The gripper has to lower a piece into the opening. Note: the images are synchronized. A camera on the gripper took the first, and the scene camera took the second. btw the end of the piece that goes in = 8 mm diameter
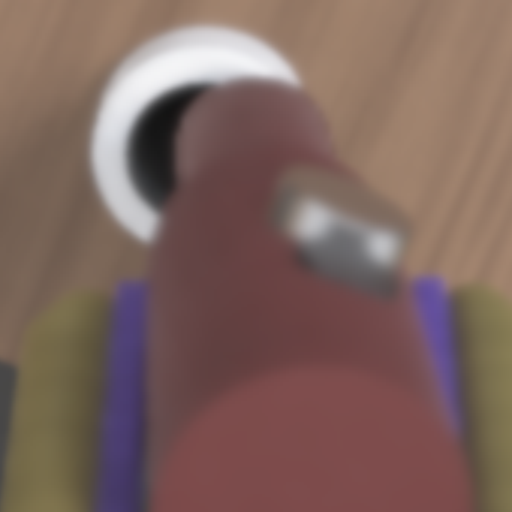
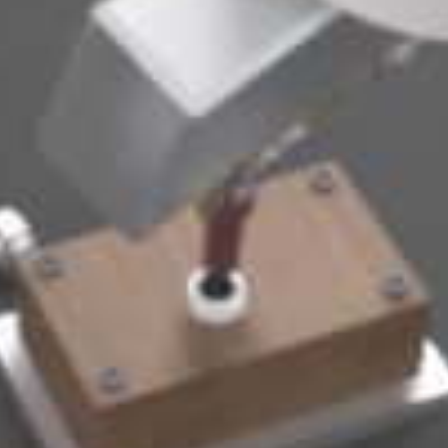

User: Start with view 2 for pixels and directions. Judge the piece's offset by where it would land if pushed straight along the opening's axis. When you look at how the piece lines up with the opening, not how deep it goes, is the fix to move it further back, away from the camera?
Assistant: No

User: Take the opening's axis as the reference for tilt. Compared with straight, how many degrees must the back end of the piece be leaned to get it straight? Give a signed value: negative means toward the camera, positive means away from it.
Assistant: -2.6°

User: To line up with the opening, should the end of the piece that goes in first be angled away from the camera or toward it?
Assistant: away

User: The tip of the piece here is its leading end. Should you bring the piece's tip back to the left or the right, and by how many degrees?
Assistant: The right, 2.4°

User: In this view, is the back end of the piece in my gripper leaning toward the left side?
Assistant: No

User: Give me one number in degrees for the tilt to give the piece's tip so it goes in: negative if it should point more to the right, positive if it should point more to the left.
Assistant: -2.4°
